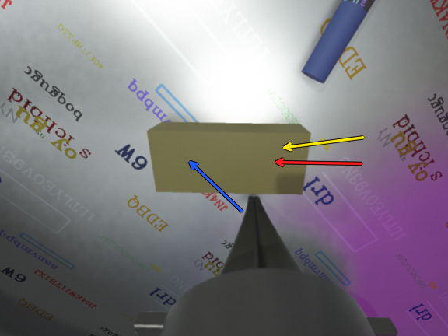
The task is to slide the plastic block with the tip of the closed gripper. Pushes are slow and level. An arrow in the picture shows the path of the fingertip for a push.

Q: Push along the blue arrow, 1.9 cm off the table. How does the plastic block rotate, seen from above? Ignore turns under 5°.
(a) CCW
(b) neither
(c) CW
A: c
